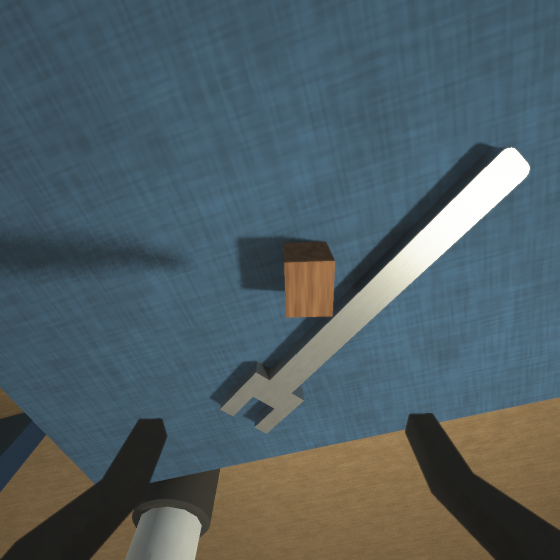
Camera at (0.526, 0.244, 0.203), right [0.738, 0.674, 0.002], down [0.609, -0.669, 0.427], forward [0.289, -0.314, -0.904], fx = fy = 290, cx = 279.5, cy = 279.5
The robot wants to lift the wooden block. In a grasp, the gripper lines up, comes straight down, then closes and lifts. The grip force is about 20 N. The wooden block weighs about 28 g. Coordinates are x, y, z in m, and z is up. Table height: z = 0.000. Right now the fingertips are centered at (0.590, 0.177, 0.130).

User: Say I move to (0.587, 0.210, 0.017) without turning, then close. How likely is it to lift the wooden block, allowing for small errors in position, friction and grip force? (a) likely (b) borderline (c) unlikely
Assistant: a

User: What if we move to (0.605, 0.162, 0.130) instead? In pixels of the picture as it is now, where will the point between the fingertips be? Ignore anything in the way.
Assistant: (287, 463)

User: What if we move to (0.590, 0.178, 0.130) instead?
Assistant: (286, 425)

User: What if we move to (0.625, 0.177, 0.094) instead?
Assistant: (334, 395)

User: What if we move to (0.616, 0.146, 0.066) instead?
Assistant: (279, 380)

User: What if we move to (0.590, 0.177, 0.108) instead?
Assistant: (284, 380)

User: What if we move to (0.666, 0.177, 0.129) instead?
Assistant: (409, 501)

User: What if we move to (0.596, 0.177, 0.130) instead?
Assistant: (297, 432)

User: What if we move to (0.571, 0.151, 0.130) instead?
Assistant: (199, 436)
